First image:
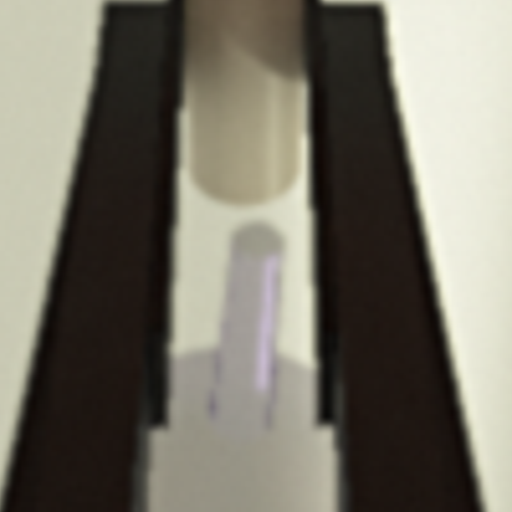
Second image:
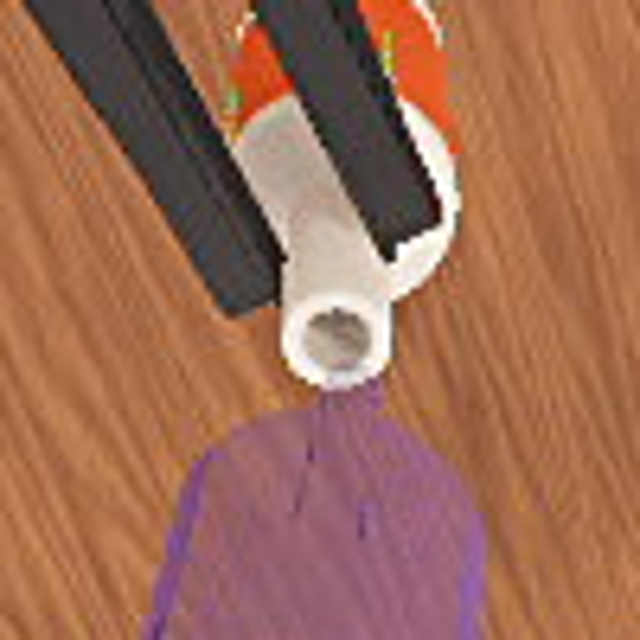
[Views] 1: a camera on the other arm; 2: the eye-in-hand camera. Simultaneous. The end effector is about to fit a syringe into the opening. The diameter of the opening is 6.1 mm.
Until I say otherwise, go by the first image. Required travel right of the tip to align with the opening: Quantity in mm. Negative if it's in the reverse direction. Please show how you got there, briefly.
Tip at [258, 239], opening at [244, 165]
Gap along the axis ≈ 8.4 mm
Pushed straight in, it lands at [258, 163]
Its miss has a component of 14.5 px right
Scale that way ≈ 12.51 px/mm
Offset = 14.5 / 12.51 = 1.2 mm
Answer: -1.2
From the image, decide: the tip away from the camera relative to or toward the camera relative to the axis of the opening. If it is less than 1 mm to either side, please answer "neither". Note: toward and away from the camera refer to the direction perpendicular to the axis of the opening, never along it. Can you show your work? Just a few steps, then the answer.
The first image: tip at [258, 239], opening at [244, 165]
The second image: tip at [351, 384], opening at [337, 340]
Let g be the gap along the axis, d the offset away from the first image's camera, and s the offset to the right in the first image
s ≈ 1.2 mm
In the first image it looks 6.0 mm out along the axis: 0.72 g - 0.69 d = 6.0
In the second image it looks 3.6 mm out along the axis: 0.46 g + 0.79 d - 0.39 s = 3.6
Solving: g = 8.5 mm, d = 0.2 mm
Answer: neither
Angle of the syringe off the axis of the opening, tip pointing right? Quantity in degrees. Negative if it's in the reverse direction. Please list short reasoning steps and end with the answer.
Tip at [258, 239]
30 mm back along its center line: [234, 486]
If it were straight, that would be at [257, 476]
The difference has a component of 23.0 px left
At about 11.08 px/mm, that's 23.0 / 11.08 = 2.1 mm
Its rear end leans asin(2.1 / 30) = 4° that way, so its tip points right
Answer: 4
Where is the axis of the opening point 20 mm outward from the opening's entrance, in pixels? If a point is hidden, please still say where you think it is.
[244, 338]
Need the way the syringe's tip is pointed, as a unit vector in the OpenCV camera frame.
[0.07, -0.86, -0.51]
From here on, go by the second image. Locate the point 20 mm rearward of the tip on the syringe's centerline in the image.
[330, 512]
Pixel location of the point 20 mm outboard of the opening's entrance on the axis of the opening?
[336, 460]
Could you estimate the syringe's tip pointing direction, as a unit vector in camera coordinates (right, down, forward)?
[0.11, -0.52, 0.85]
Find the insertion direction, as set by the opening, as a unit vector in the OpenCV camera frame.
[0.03, -0.52, 0.85]
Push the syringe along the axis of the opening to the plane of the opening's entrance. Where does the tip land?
[350, 336]
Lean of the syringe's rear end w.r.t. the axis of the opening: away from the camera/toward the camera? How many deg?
0 deg
